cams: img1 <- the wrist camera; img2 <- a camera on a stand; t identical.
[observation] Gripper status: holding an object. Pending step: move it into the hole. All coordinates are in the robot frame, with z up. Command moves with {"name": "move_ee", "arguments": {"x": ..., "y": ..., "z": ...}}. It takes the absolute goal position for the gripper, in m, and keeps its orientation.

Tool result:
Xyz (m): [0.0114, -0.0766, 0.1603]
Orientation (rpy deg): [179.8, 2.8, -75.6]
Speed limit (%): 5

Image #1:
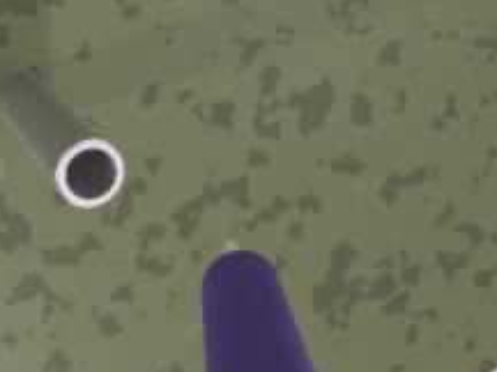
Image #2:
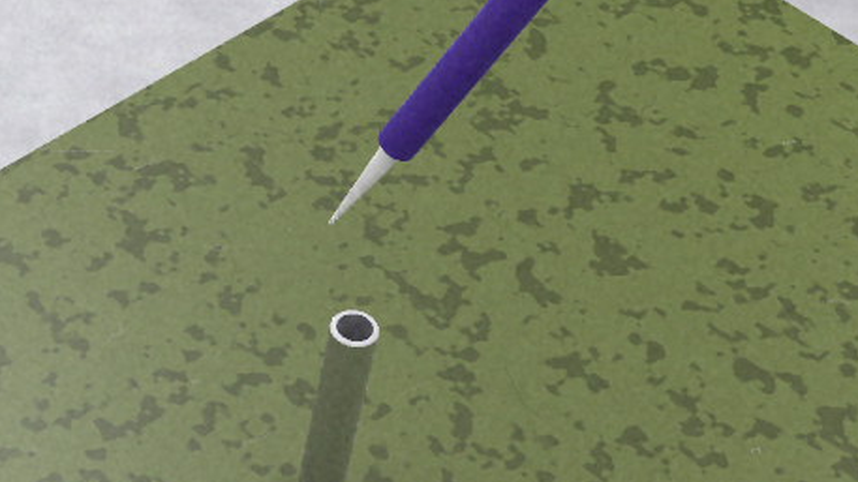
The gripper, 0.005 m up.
{"name": "move_ee", "arguments": {"x": 0.0114, "y": -0.0766, "z": 0.1653}}
